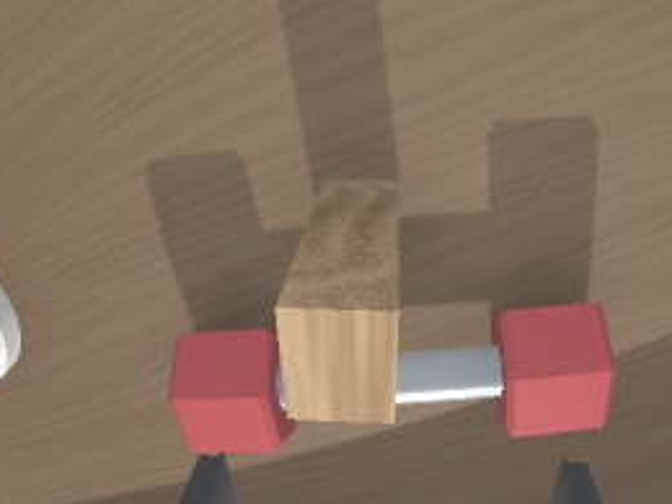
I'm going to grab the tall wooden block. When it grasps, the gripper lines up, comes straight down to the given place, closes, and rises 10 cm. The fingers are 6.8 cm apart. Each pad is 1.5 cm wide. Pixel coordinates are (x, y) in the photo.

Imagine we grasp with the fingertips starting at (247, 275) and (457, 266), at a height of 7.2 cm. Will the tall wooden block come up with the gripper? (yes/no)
yes
